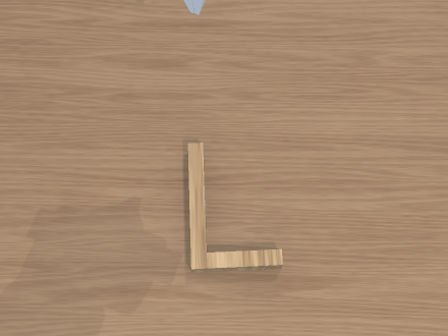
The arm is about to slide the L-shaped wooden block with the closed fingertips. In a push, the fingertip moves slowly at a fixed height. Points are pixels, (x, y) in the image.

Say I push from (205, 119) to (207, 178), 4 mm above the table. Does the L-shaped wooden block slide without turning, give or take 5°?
Yes.
